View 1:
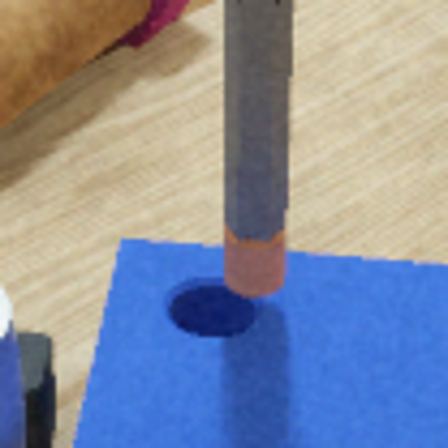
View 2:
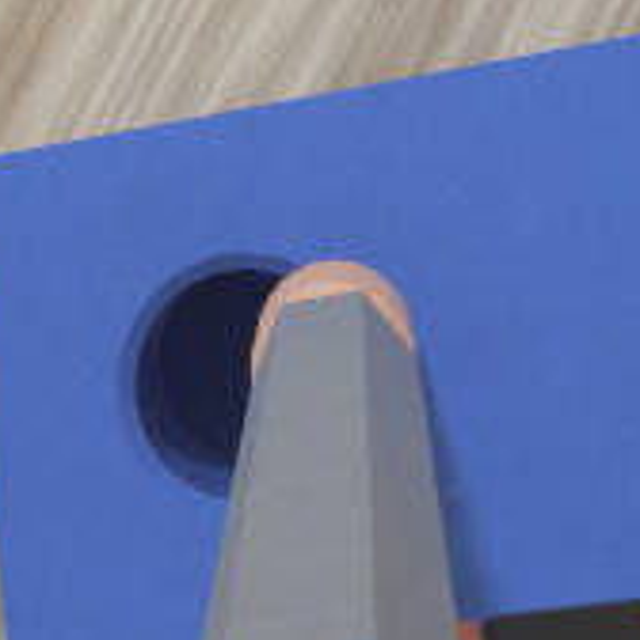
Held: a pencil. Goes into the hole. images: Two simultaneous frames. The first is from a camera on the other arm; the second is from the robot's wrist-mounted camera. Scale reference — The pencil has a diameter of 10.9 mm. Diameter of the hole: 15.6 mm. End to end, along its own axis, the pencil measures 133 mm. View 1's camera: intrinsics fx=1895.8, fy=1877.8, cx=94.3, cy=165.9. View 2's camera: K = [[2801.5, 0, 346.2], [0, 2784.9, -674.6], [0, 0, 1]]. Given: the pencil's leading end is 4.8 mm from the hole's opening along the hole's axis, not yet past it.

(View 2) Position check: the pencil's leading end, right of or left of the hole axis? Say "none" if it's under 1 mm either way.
right
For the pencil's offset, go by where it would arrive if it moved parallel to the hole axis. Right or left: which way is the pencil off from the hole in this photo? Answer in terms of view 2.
It's off to the right.
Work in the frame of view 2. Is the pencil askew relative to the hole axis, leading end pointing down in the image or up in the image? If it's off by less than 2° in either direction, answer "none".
up
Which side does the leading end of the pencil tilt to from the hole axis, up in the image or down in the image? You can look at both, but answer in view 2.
up
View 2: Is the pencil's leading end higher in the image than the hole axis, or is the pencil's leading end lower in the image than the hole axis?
higher
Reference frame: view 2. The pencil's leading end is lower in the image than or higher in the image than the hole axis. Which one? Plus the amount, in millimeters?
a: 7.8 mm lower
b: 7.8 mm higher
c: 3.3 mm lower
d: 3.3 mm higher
d
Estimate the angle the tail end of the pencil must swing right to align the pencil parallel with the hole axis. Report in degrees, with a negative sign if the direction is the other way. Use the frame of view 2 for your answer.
0.3
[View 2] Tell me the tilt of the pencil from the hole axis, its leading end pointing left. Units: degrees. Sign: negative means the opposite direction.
-0.3
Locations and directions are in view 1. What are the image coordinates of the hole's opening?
(212, 306)
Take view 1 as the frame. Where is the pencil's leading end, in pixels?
(254, 281)
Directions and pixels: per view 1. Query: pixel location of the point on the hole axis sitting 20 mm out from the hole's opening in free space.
(216, 214)
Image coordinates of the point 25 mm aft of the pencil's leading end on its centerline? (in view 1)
(256, 170)
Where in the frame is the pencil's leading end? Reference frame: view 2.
(335, 339)
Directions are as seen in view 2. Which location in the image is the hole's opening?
(244, 384)
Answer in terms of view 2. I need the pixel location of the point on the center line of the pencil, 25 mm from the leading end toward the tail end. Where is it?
(333, 402)
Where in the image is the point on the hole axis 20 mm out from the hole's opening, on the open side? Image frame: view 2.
(234, 407)
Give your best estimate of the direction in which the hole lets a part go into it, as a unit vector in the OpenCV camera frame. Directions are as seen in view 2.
[-0.01, 0.29, 0.96]
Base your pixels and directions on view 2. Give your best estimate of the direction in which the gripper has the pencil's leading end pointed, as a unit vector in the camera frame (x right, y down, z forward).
[0.00, 0.20, 0.98]
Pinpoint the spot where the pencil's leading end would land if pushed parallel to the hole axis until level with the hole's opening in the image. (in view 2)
(334, 335)
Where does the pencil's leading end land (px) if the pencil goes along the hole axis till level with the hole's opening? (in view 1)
(252, 302)
